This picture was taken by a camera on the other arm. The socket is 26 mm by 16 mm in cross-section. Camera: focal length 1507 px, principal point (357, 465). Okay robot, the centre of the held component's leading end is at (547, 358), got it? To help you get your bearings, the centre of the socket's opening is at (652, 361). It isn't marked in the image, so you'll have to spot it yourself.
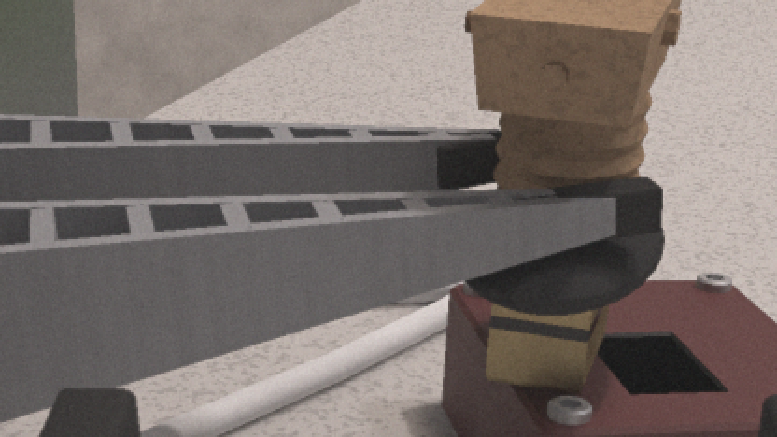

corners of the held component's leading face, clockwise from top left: (517, 325), (602, 338), (579, 395), (488, 380)
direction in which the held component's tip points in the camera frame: [-0.04, 0.88, 0.47]
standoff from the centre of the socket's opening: 2 mm
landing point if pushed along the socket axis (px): (546, 367)
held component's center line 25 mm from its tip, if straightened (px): (562, 213)
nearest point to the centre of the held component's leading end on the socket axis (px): (653, 352)
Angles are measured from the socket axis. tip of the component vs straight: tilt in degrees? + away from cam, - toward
+2°
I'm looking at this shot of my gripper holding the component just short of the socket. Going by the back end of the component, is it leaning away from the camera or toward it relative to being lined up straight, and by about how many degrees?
Toward the camera, 2°
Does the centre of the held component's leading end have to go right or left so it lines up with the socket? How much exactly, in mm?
18 mm right
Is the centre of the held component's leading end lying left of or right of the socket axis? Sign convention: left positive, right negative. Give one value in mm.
+18
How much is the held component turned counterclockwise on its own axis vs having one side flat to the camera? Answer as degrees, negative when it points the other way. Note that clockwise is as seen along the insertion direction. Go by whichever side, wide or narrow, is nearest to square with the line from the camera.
-8
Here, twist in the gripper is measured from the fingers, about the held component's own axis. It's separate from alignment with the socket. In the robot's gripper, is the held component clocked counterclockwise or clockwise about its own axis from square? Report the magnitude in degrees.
27° clockwise
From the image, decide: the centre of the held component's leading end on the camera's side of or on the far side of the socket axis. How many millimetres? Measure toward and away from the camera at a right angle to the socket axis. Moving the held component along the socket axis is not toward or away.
8 mm to the camera's side
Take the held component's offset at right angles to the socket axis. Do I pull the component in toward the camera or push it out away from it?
Push it out away from the camera, 8 mm.
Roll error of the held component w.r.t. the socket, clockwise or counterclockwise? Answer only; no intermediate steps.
clockwise
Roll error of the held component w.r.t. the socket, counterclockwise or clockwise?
clockwise
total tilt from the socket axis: 2°
